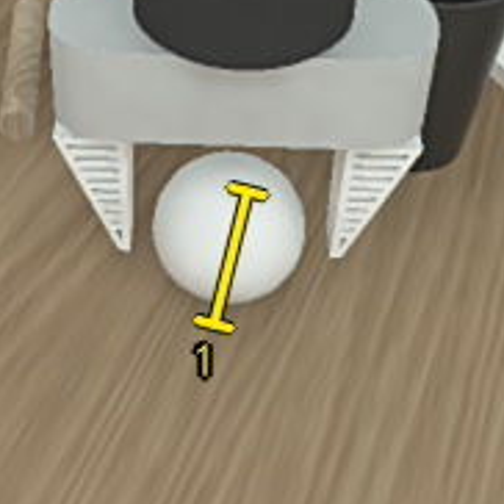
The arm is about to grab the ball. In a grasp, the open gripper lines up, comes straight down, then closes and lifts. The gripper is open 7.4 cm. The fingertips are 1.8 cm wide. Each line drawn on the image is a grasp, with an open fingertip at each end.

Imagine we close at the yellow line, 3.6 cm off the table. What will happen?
A finger hits the ball on the way in.
